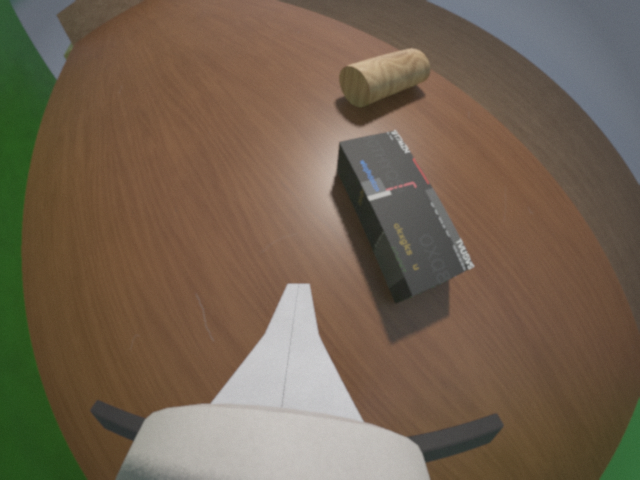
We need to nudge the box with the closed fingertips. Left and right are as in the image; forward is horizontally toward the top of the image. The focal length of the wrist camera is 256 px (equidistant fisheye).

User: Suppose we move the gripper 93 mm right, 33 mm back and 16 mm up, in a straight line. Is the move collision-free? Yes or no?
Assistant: Yes

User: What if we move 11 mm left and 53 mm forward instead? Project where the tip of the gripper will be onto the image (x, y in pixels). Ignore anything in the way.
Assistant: (284, 206)
